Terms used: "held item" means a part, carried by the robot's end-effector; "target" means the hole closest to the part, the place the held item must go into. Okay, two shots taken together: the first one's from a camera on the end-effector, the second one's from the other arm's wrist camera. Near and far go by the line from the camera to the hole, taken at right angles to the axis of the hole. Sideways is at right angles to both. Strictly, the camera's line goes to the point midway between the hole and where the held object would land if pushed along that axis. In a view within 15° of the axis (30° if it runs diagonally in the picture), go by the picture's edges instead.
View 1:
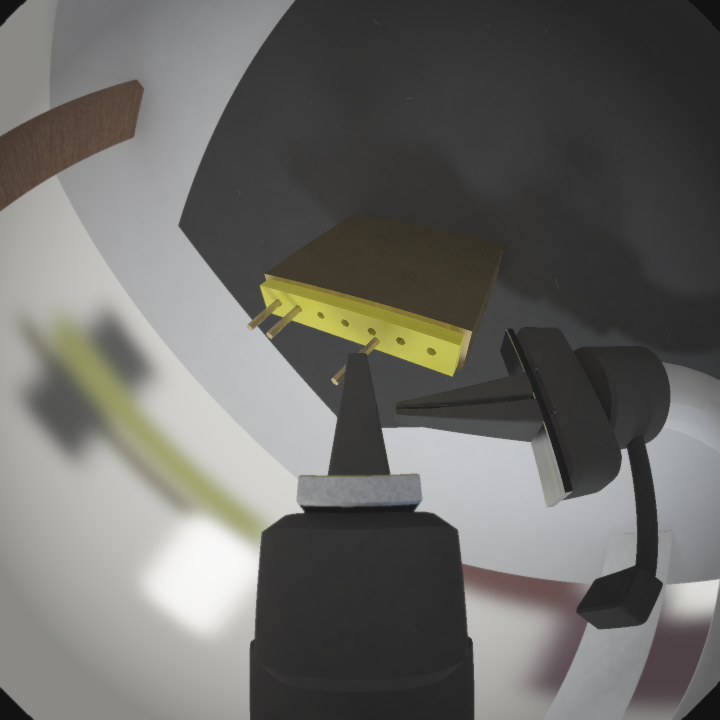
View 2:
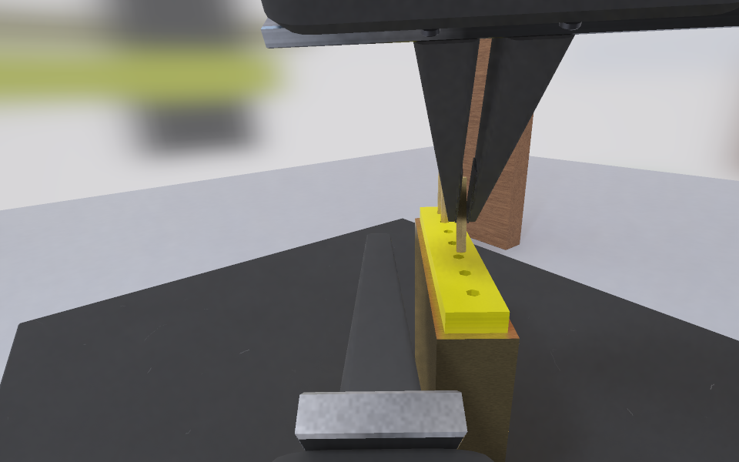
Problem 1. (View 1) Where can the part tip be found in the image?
(376, 340)

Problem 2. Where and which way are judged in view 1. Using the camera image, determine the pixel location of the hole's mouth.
(371, 331)

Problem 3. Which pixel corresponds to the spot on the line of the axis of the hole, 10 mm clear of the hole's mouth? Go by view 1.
(363, 342)

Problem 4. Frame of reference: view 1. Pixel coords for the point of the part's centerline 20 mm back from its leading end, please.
(353, 362)

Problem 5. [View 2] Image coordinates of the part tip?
(461, 251)

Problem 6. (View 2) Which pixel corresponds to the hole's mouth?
(458, 256)

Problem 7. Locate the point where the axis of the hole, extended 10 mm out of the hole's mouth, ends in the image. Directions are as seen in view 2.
(459, 237)

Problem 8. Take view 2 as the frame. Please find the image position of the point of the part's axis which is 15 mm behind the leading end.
(461, 220)

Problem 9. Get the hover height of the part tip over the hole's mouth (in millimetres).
5.2

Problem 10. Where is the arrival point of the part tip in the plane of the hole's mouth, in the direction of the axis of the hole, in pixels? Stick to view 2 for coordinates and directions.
(460, 261)

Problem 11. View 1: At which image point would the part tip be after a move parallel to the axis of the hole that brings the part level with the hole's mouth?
(380, 334)

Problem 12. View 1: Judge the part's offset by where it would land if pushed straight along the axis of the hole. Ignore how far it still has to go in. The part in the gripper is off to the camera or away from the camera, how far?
To the camera, 2.8 mm.

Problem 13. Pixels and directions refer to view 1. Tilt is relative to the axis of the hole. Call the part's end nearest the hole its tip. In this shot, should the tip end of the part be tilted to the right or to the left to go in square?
It should be tilted to the left.

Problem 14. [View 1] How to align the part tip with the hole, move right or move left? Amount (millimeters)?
5.1 mm left

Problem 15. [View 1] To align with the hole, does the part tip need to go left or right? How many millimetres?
5.1 mm left

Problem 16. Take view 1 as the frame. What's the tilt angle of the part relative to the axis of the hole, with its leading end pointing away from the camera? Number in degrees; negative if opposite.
-5

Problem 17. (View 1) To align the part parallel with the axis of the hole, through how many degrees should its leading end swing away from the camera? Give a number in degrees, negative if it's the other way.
5

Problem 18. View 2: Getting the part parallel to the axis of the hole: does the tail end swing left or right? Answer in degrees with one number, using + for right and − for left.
2
